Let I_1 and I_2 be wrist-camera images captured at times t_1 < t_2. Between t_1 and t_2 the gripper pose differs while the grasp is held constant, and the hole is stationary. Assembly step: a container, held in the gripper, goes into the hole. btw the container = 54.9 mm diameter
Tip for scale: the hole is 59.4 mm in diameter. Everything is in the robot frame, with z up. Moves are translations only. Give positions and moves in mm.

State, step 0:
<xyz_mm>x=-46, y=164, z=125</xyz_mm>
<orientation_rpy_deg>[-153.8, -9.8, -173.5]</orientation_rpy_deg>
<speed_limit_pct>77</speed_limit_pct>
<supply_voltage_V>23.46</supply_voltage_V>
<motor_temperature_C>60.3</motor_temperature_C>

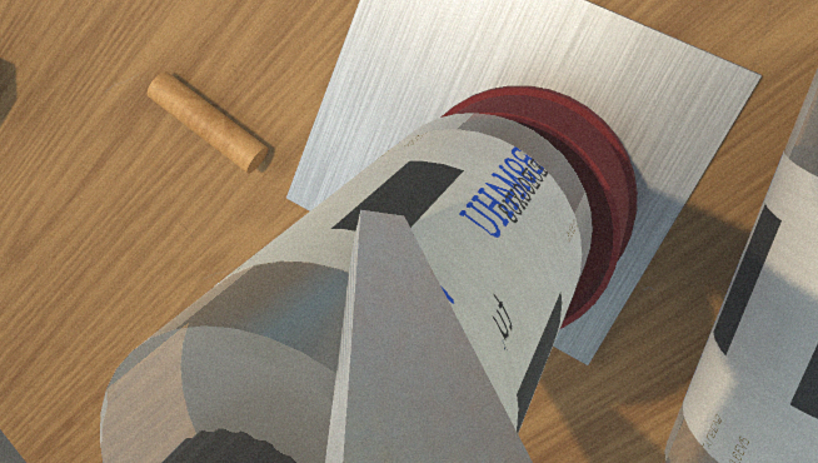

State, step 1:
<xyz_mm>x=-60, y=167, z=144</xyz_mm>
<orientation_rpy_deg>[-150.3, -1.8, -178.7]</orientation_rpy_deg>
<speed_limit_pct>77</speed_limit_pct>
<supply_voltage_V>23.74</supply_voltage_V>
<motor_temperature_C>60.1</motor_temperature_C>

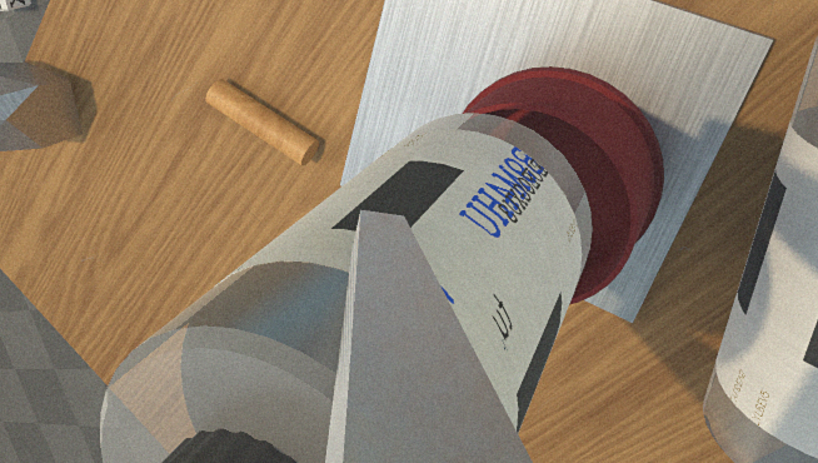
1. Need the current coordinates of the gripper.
x=-60, y=167, z=144
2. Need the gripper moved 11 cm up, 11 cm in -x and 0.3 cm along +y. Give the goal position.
x=-170, y=170, z=254
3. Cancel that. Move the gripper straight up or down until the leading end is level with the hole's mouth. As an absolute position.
x=-60, y=167, z=116
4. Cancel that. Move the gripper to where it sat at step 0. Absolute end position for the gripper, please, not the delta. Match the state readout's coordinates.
x=-46, y=164, z=125
